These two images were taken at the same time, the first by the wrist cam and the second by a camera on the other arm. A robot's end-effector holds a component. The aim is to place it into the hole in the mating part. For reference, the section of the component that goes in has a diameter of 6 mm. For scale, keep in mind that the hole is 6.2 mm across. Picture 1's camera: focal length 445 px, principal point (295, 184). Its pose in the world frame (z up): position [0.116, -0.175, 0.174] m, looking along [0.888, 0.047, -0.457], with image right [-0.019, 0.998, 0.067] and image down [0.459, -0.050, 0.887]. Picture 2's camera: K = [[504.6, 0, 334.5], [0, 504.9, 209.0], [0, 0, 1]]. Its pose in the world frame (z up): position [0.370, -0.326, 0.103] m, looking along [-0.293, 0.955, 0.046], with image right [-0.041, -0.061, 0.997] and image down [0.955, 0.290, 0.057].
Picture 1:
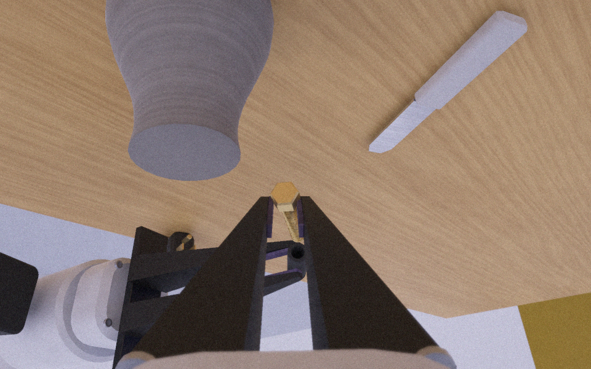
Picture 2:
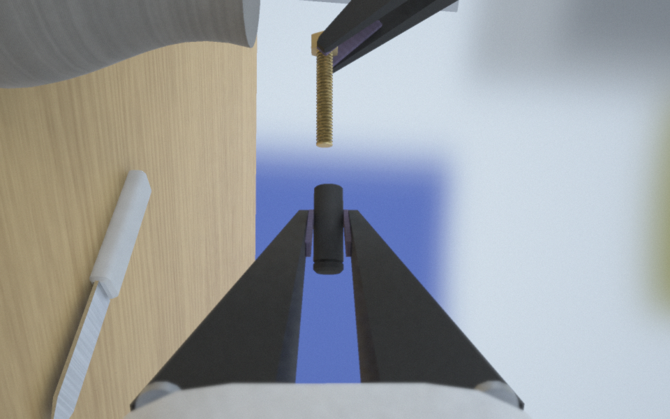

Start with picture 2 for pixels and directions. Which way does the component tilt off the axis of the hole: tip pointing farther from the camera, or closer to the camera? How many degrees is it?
8° farther

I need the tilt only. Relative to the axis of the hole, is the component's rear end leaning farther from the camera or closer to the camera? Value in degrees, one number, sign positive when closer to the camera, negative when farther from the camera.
8

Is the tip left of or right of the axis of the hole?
left
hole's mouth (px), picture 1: (297, 252)
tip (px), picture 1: (298, 236)
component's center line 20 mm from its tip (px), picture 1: (291, 216)
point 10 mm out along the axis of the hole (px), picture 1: (298, 244)
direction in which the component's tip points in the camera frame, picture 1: [0.13, 0.49, 0.86]
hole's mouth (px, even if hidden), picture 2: (328, 188)
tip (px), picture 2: (324, 145)
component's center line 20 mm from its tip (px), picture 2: (324, 90)
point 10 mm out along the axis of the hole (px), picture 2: (328, 160)
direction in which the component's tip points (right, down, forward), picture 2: [0.00, 0.99, -0.15]
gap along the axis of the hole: 1.5 cm
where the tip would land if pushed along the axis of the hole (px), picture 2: (324, 187)
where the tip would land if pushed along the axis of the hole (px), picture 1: (297, 249)
